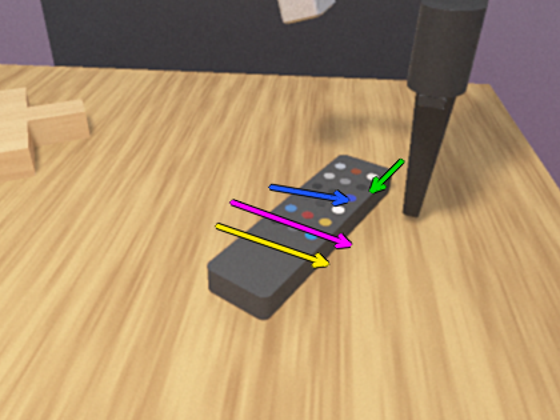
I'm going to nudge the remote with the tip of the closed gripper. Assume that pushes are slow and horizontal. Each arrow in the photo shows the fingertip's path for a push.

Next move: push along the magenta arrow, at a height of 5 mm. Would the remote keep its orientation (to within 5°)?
No.
